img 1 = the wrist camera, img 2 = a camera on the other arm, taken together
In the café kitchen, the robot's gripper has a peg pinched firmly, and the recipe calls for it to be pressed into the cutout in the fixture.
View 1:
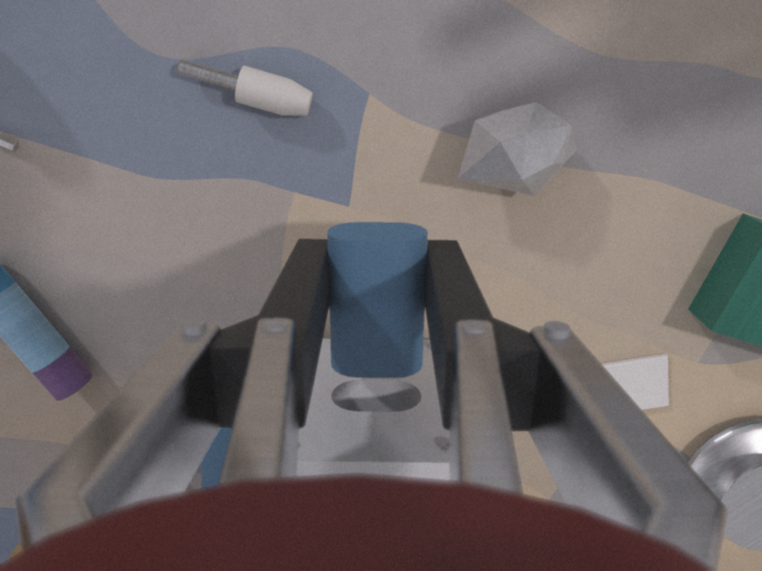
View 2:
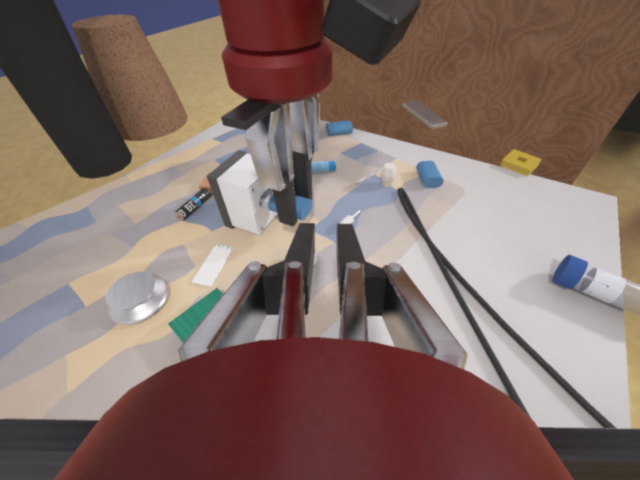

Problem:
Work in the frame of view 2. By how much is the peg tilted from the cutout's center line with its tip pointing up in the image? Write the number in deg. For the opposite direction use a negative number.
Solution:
0
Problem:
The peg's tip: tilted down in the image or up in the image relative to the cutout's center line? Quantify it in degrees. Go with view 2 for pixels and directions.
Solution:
0°
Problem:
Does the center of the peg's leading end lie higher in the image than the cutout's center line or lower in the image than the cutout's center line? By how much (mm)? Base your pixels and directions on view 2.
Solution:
lower, 0.1 mm
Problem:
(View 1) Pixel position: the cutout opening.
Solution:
(376, 395)
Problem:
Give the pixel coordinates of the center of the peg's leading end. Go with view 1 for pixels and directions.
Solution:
(376, 362)
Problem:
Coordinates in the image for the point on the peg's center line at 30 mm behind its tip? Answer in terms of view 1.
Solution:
(377, 263)
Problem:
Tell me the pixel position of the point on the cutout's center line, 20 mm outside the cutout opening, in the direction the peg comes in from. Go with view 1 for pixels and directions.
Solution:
(376, 333)
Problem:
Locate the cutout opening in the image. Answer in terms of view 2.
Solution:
(266, 197)
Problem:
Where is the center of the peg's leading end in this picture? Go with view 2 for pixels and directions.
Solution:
(274, 200)
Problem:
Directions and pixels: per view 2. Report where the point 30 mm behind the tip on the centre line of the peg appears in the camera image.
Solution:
(299, 207)
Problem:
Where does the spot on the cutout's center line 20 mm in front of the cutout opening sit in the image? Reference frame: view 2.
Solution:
(282, 202)
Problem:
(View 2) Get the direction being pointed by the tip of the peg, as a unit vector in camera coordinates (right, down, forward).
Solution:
[-0.91, -0.30, 0.30]
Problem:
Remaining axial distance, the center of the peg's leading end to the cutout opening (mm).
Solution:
10.7 mm
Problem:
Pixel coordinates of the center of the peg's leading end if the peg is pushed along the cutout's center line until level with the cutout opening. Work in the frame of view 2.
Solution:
(266, 197)
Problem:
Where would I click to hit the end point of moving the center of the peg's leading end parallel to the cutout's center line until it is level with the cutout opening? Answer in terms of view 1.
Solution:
(376, 395)
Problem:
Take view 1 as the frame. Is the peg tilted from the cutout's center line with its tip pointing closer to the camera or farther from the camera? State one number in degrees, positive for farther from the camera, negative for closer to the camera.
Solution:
0
